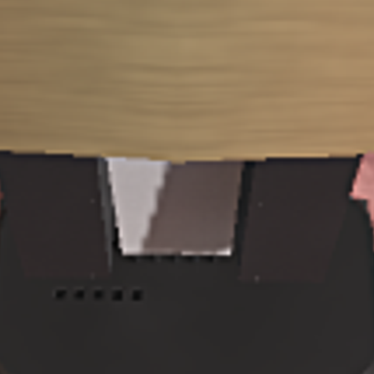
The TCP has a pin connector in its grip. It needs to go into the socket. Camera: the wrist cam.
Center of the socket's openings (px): [97, 294]
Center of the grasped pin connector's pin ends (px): [177, 259]
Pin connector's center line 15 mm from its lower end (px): [176, 209]
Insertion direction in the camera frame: [0.00, 0.29, 0.96]
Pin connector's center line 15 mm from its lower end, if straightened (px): [178, 204]
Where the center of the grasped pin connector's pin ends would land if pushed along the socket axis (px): [177, 260]
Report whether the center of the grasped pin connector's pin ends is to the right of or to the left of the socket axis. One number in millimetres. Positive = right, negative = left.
11
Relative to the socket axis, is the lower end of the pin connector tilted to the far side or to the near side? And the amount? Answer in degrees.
2 degrees to the far side
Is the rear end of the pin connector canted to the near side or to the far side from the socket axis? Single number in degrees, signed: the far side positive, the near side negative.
-2
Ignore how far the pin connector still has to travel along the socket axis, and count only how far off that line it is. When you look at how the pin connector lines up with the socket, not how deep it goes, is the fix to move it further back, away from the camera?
No
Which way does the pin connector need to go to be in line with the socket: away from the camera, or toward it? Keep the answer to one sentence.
It needs to go toward the camera.
